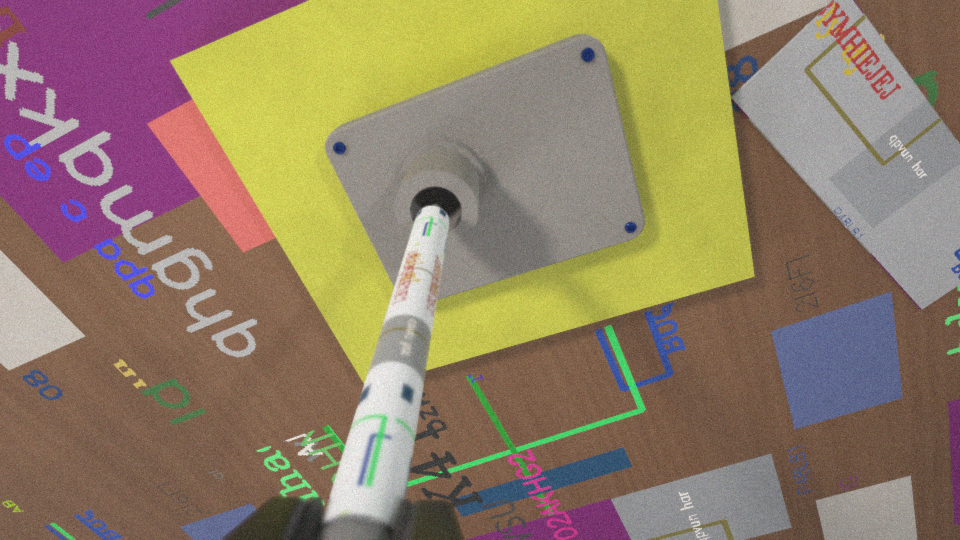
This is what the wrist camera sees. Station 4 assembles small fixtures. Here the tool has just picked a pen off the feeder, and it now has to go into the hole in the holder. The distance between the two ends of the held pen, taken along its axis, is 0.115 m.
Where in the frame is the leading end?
[436, 204]

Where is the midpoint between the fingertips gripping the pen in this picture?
[363, 515]

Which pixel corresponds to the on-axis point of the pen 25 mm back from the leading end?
[427, 241]

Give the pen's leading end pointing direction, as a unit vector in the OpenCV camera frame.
[0.01, -0.47, 0.88]

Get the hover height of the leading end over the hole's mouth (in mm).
0.2

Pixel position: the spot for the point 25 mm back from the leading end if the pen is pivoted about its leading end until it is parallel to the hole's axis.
[427, 241]

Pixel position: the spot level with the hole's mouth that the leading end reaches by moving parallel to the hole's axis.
[436, 204]

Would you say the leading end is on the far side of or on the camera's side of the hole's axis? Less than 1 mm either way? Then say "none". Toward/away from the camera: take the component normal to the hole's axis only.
camera's side

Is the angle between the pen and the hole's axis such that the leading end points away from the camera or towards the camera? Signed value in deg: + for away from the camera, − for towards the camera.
-0.1
